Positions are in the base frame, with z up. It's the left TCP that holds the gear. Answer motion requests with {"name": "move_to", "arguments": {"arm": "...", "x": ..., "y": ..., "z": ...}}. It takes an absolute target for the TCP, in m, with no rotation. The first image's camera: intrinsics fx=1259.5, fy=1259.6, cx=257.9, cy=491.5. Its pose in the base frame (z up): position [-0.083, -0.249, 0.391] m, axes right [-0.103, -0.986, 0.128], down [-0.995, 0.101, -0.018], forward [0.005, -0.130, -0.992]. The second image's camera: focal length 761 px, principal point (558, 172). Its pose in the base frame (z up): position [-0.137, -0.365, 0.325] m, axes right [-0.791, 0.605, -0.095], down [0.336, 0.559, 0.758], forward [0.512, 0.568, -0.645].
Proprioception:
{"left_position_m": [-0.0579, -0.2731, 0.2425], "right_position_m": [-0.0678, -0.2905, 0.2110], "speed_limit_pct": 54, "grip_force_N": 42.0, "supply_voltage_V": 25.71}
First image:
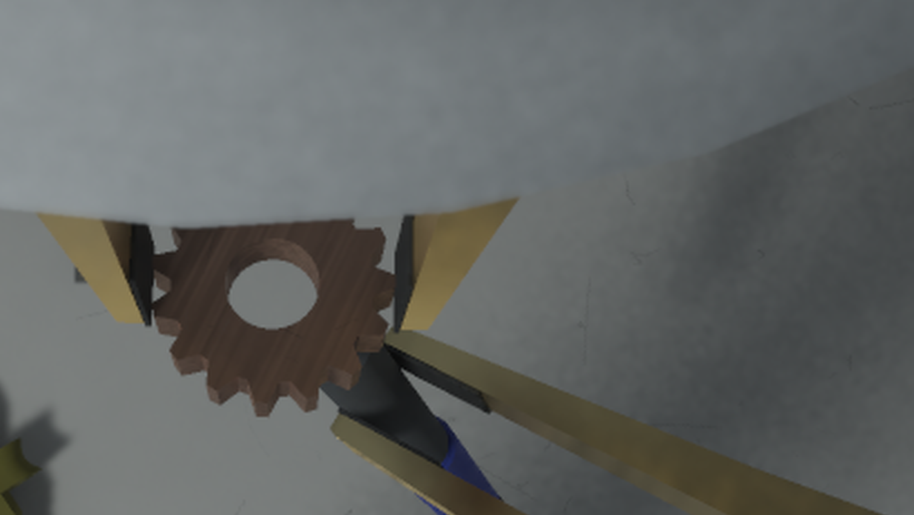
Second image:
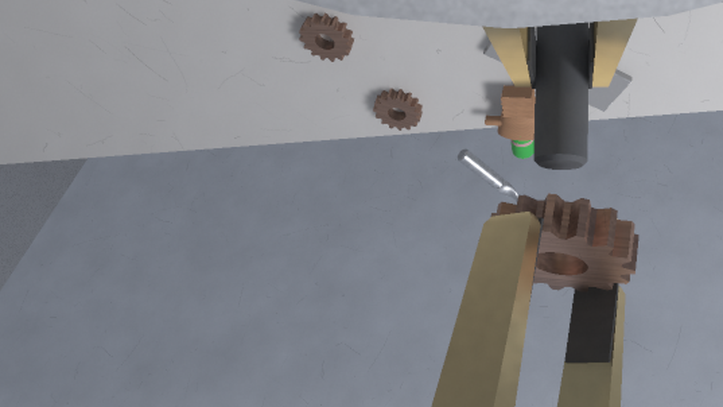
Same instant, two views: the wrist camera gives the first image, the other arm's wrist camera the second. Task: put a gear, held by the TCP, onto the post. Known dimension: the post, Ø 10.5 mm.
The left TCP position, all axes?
[-0.0579, -0.2731, 0.2425]
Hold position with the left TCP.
{"name": "move_to", "arguments": {"arm": "left", "x": -0.0579, "y": -0.2731, "z": 0.2425}}
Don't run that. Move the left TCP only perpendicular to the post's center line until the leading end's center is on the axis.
{"name": "move_to", "arguments": {"arm": "left", "x": -0.0597, "y": -0.2767, "z": 0.2447}}
